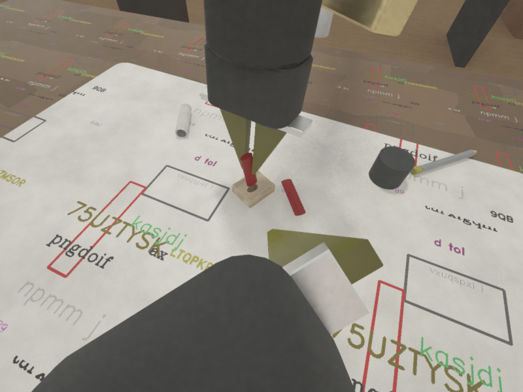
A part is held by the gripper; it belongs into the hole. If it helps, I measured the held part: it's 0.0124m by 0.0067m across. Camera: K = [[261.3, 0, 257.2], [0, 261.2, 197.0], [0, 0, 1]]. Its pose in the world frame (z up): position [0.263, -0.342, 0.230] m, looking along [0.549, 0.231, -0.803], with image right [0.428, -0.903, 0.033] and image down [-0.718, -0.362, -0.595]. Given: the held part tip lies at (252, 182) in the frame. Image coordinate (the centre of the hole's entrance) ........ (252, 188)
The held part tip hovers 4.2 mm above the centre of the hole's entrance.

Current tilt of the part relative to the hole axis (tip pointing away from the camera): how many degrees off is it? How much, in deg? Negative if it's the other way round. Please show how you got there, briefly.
Tip at (252, 182)
30 mm back along its center line: (248, 166)
If it were straight, that would be at (252, 163)
The difference has a component of 3.0 px closer to the camera
At about 0.76 px/mm, that's 3.0 / 0.76 = 3.9 mm
Its tail end leans asin(3.9 / 30) = 7° that way, so its tip points farther from the camera
Answer: +7

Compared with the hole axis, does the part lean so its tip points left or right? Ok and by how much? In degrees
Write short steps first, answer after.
Tip at (252, 182)
30 mm back along its center line: (248, 166)
If it were straight, that would be at (252, 163)
The difference has a component of 3.9 px left
At about 1.04 px/mm, that's 3.9 / 1.04 = 3.8 mm
Its tail end leans asin(3.8 / 30) = 7° that way, so its tip points right
Answer: right, 7°

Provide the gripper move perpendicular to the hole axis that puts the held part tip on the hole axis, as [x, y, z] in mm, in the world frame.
[-3.2, -2.4, 0.0]

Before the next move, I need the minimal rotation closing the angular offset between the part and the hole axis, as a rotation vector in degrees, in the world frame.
[3, 10, 0]

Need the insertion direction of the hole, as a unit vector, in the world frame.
[0.00, 0.00, -1.00]

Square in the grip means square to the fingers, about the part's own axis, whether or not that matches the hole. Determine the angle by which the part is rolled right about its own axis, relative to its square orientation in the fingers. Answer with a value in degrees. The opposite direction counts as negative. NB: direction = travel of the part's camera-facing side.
-28

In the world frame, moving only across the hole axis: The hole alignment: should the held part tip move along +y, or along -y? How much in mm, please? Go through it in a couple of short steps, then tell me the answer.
Move right ≈ 0.9 mm, along [0.42, -0.91, 0.00]
Move farther from the camera ≈ -3.9 mm, along [0.91, 0.42, 0.00]
y: 0.9 × -0.91 + -3.9 × 0.42 = -2.5 mm
Answer: -y, 2.5 mm

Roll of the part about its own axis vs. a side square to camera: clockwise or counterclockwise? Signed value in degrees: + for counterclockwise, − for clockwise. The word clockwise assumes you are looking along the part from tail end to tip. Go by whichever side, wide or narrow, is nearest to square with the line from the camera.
+21

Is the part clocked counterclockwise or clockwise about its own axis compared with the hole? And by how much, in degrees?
clockwise, 10°

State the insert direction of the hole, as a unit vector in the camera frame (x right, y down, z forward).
[-0.03, 0.59, 0.80]

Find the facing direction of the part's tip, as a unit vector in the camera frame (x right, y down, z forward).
[0.10, 0.48, 0.87]

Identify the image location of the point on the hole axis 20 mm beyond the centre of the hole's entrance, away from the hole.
(253, 175)

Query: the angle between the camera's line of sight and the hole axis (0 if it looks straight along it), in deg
39°

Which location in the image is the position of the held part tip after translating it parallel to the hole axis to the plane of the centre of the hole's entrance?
(251, 185)

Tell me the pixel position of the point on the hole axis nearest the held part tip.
(252, 185)
